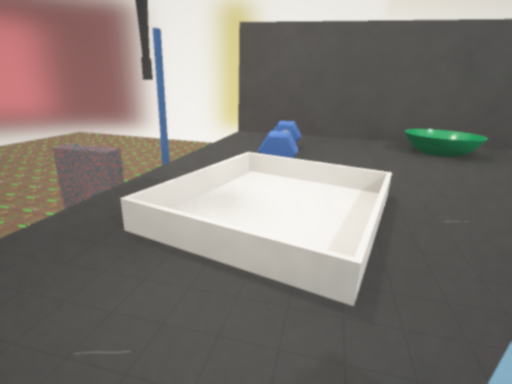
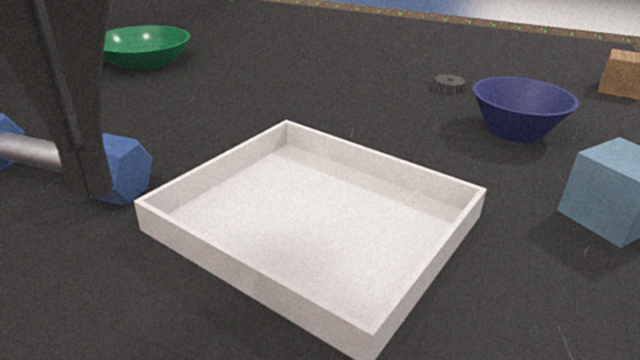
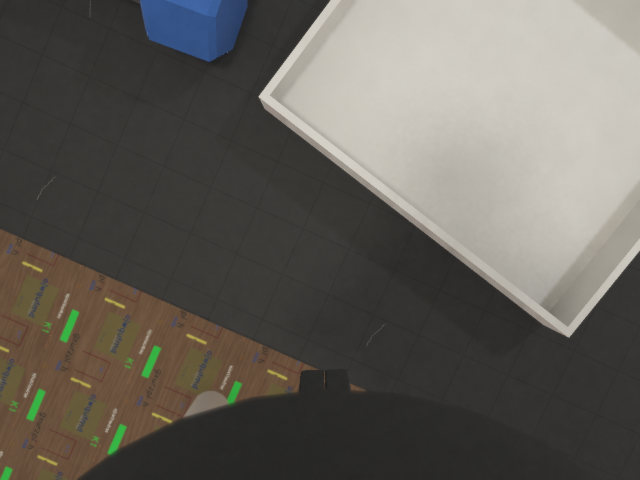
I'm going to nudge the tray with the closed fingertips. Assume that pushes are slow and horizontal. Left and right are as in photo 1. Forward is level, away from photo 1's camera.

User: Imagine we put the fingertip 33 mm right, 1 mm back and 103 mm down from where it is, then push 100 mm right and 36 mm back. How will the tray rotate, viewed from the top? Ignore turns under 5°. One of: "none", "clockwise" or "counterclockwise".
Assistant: clockwise
